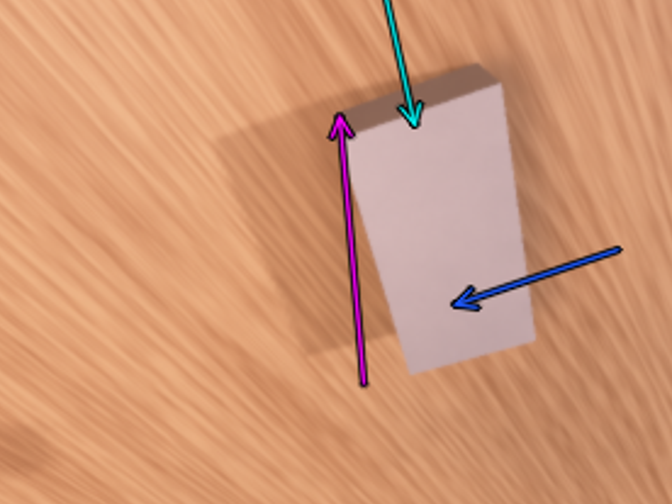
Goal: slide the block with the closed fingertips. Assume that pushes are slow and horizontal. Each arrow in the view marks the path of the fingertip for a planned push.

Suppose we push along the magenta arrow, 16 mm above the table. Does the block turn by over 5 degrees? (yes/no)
yes
